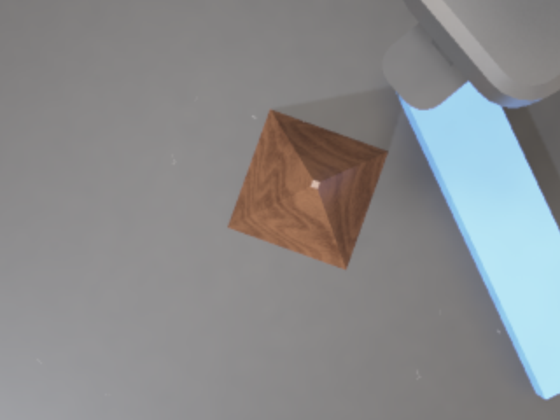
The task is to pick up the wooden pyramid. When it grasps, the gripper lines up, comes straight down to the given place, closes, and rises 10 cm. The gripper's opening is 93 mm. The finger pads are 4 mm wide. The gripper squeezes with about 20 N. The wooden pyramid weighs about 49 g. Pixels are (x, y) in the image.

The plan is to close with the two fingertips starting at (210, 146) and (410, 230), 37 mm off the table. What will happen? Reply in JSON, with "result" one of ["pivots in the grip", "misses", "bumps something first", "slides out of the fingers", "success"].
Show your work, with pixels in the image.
Way in: clear.
The fingers overlap it by 30 mm from their tips.
Width at the pads: 27 mm
Once gripped, the pads press on it about 25° from head-on.
Weight: about 49 g
Center of mass: (309, 188), 1 mm horizontally from the middle of where it's gripped
The pads can hold that.
Answer: {"result": "success"}
